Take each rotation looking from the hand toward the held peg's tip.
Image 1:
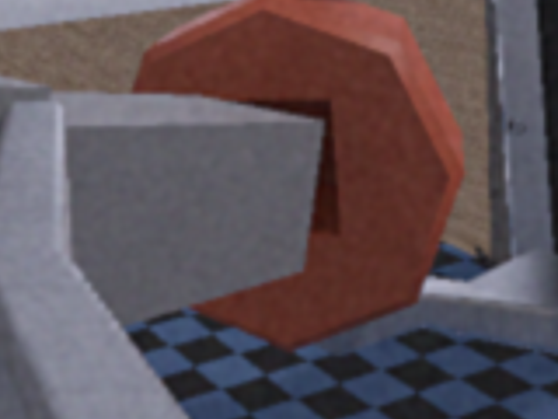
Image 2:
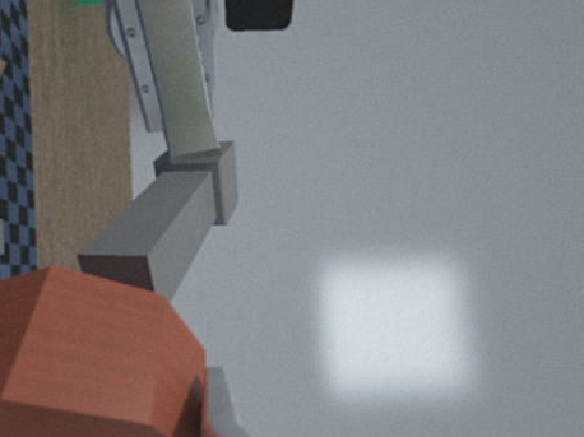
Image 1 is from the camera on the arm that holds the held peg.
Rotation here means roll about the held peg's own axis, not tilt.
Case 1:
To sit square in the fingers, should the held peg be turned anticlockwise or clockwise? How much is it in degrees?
10° anticlockwise
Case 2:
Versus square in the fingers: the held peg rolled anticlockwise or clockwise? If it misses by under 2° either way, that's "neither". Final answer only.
Clockwise
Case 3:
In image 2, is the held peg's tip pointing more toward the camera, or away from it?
Toward
